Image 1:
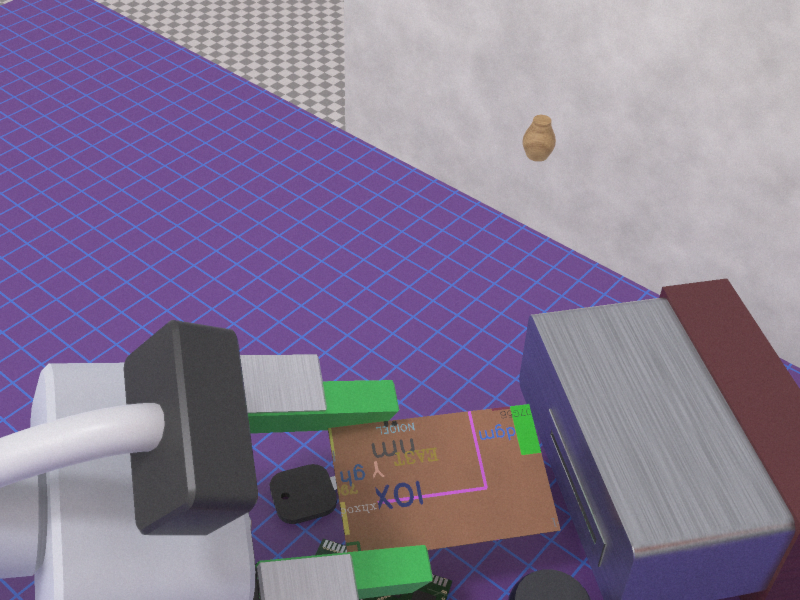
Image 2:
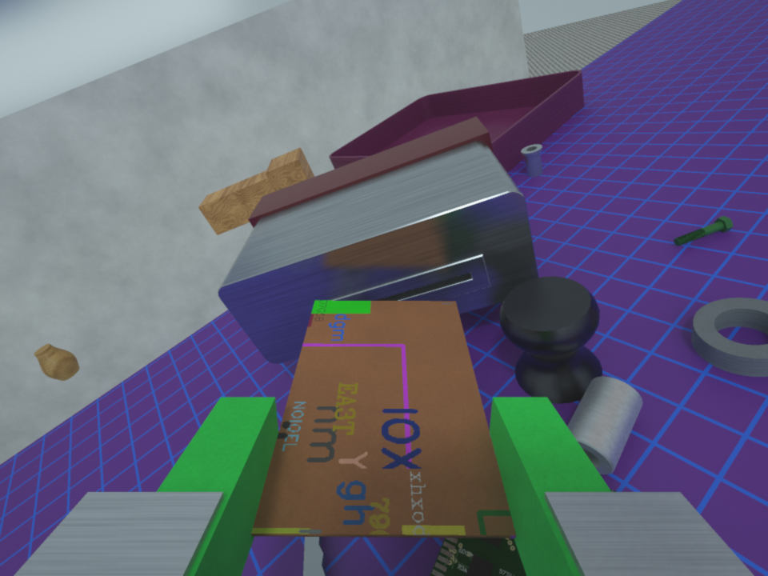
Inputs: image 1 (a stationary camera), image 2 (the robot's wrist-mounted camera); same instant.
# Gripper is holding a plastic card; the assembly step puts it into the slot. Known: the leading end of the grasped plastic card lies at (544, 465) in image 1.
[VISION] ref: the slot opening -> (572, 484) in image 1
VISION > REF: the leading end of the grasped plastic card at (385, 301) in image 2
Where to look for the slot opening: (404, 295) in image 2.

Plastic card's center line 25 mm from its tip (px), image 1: (486, 473)
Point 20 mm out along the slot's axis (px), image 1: (525, 491)
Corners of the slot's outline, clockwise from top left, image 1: (551, 429), (596, 539), (594, 544), (550, 434)
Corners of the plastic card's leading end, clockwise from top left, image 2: (318, 300), (452, 300), (451, 302), (318, 302)
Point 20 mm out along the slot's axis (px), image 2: (406, 327)
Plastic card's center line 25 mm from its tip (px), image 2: (384, 343)
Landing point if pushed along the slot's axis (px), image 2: (385, 284)
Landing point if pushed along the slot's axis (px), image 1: (570, 461)

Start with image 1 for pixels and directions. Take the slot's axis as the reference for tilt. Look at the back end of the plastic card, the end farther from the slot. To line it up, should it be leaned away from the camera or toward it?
Away

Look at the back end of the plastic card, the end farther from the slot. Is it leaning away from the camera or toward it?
Toward it

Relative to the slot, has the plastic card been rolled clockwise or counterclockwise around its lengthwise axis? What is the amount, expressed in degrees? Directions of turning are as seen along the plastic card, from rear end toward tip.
20 degrees clockwise

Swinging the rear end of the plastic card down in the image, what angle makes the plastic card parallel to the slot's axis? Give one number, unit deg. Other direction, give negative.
1

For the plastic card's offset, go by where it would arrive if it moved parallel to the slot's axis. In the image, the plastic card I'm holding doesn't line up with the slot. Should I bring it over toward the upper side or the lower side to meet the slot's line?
lower

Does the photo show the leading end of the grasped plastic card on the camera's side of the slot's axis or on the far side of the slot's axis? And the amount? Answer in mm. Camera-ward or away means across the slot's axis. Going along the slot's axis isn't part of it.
3.2 mm to the camera's side

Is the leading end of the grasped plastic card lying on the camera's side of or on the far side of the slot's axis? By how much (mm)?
3.2 mm to the camera's side

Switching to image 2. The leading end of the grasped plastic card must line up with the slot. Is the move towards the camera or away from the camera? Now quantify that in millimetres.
5.8 mm away

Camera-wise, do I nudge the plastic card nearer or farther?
farther
